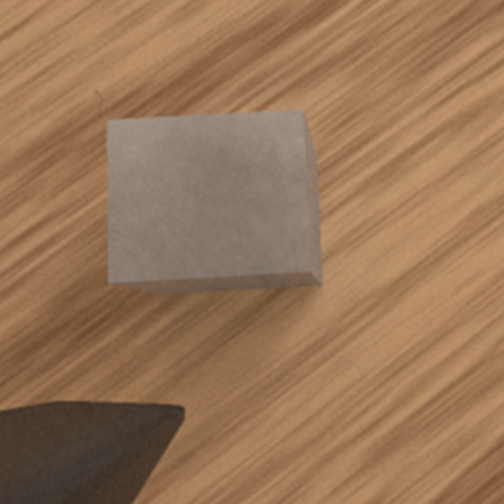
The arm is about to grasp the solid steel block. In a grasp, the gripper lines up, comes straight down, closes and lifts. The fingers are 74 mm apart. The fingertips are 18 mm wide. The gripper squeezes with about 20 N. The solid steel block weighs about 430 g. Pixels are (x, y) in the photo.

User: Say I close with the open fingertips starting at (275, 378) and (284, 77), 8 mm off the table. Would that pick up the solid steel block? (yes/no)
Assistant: yes
